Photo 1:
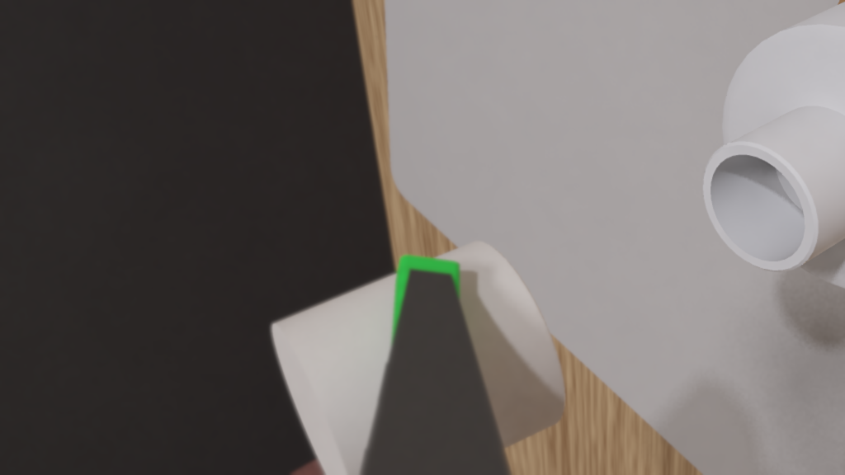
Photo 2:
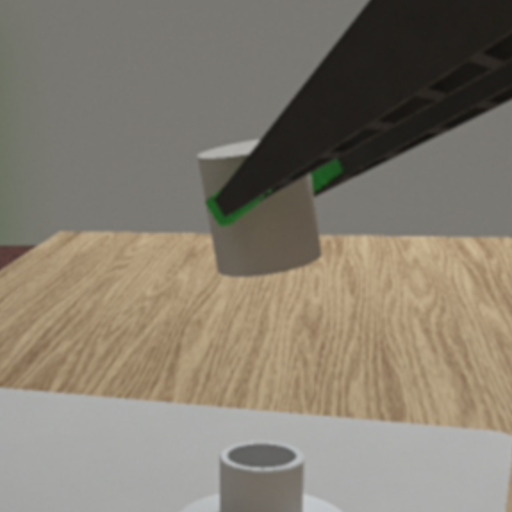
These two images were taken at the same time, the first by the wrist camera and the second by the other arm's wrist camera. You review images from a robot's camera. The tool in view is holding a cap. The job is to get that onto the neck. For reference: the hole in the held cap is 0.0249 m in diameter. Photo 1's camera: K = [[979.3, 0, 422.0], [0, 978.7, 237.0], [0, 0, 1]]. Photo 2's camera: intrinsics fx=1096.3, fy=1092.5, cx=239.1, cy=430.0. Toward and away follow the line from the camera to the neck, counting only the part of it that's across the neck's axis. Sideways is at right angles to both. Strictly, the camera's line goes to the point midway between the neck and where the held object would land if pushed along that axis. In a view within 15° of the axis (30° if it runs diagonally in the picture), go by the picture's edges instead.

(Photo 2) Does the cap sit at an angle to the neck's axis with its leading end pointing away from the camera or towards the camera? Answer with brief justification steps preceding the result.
If it were straight, the cap would be seen about 79° from end-on
It's seen about 78° from end-on
Its rear end leans 79 - 78 = 1° towards the camera, so its leading end points away from the camera
So: Away

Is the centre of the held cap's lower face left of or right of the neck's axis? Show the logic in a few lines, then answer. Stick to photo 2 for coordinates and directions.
Leading end at (269, 263), neck at (261, 455)
Gap along the axis ≈ 54.6 mm
Pushed straight on, it lands at (267, 450)
Its miss has a component of 5.8 px right
Scale that way ≈ 3.49 px/mm
Offset = 5.8 / 3.49 = 1.7 mm
So: Right

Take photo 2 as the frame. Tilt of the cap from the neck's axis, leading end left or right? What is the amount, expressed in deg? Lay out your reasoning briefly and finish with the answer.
Leading end at (269, 263)
30 mm back along its center line: (251, 152)
If it were straight, that would be at (270, 150)
The difference has a component of 18.7 px left
At about 3.8 px/mm, that's 18.7 / 3.8 = 4.9 mm
Its rear end leans asin(4.9 / 30) = 9° that way, so its leading end points right
So: Right, 9 deg

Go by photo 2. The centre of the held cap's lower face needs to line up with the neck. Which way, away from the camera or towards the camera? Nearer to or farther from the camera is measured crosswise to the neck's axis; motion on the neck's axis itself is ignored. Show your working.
Photo 2: leading end at (269, 263), neck at (261, 455)
Photo 1: leading end at (512, 332), neck at (755, 208)
Let g be the gap along the axis, d the offset away from photo 2's camera, and s the offset to the right in photo 2
s ≈ 1.7 mm
In photo 2 it looks 52.5 mm out along the axis: 0.94 g + 0.35 d = 52.5
In photo 1 it looks 37.7 mm out along the axis: 0.74 g - 0.46 d - 0.49 s = 37.7
Solving: g = 54.4 mm, d = 3.8 mm
So: Towards

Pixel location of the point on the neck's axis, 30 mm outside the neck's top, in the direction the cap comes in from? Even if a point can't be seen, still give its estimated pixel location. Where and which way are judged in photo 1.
(628, 280)

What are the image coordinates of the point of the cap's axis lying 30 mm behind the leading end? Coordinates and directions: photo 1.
(322, 416)

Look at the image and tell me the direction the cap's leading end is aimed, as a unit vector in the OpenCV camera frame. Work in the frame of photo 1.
[0.89, -0.36, 0.28]

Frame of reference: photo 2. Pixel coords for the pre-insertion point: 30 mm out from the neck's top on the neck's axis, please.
(262, 354)

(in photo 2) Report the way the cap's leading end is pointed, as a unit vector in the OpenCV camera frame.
[0.16, 0.92, 0.35]

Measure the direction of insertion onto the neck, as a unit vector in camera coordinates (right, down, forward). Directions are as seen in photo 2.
[0.00, 0.94, 0.33]

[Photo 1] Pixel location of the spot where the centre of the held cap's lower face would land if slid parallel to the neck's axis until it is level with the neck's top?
(764, 191)
